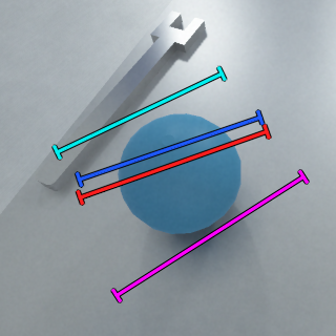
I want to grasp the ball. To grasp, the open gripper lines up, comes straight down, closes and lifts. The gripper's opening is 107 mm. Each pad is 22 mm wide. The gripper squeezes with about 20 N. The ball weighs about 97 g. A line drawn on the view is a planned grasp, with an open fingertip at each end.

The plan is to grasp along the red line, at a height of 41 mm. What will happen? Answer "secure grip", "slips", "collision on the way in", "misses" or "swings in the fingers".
secure grip
